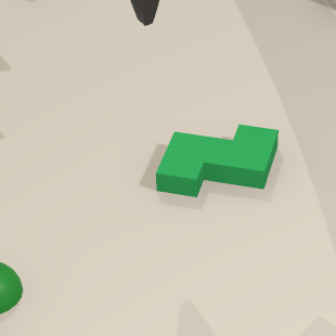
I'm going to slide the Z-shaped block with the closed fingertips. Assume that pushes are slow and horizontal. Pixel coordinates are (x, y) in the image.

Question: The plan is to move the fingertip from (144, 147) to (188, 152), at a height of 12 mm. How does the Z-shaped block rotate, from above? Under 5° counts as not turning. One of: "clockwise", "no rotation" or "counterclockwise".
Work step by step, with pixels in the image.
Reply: In the image, it goes mostly right.
The center of mass is at (218, 160). Projected to the push's height, it's at (218, 155).
The push's line passes through the center of mass.
Pushing right, through the center of mass, slides it with almost no turn.
Answer: no rotation
